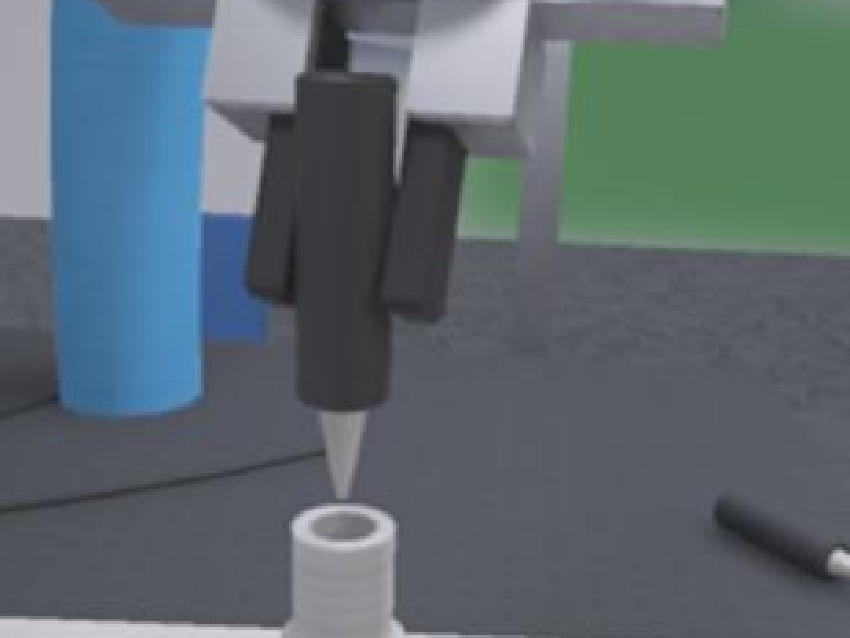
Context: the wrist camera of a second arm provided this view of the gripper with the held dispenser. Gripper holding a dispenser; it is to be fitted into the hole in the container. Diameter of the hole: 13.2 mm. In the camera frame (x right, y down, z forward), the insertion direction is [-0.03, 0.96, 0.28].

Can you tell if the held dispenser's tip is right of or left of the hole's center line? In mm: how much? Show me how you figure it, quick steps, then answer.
Tip at (341, 496), hole at (343, 526)
Gap along the axis ≈ 6.9 mm
Pushed straight in, it lands at (341, 530)
Its miss has a component of 2.1 px left
Scale that way ≈ 5.33 px/mm
Offset = 2.1 / 5.33 = 0.4 mm
=> Left, 0.4 mm
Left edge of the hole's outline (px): (308, 526)
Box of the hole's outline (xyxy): [308, 512, 378, 542]
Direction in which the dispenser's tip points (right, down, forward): [-0.03, 0.96, 0.29]
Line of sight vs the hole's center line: 65 degrees
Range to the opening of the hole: 21.2 cm
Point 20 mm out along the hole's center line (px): (344, 427)
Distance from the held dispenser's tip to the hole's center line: 1.8 mm
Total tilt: 1 degree
